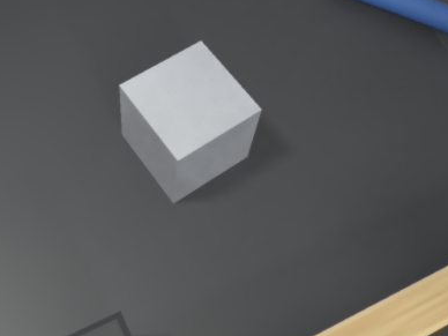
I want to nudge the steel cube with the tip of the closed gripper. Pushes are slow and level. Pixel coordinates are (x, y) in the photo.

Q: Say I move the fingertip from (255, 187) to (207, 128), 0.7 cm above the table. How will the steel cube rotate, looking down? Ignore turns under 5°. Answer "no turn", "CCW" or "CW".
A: CCW
